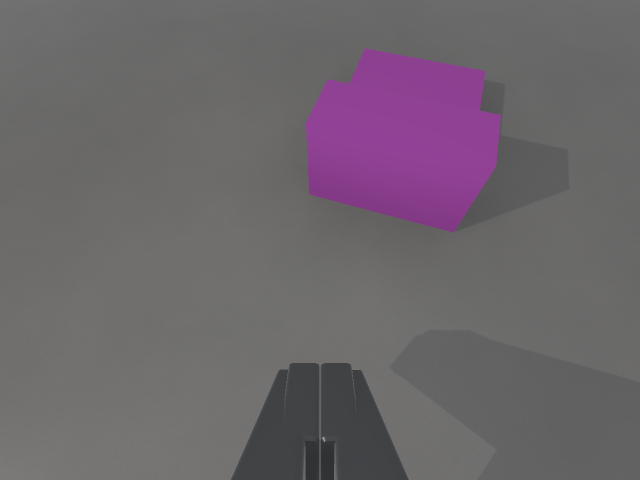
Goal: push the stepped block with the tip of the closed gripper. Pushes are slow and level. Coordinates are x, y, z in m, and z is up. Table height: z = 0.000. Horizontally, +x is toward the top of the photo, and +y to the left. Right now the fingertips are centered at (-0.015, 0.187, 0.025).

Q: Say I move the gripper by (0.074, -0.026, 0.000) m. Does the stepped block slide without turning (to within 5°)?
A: Yes

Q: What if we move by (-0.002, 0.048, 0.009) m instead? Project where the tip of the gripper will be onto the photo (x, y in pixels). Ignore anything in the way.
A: (83, 386)

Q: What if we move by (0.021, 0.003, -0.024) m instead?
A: (310, 323)
